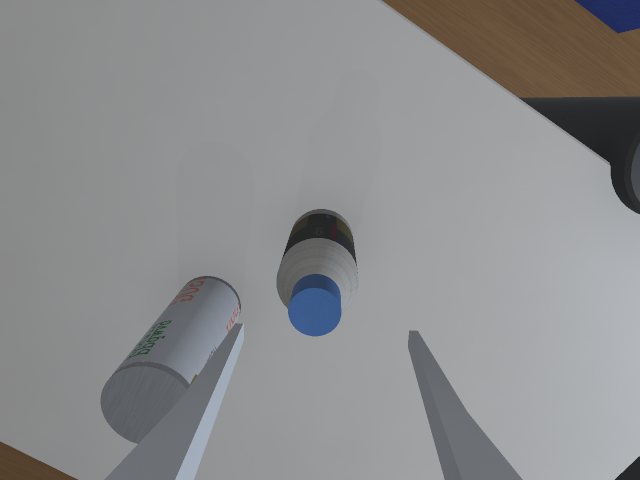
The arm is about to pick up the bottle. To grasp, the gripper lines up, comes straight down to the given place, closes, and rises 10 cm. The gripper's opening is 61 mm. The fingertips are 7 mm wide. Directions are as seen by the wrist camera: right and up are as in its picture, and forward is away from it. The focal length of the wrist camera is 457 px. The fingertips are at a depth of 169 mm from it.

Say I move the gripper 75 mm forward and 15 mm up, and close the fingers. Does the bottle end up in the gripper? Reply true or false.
false

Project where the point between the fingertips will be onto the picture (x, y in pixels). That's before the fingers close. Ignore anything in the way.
(323, 276)

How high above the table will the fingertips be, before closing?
121 mm
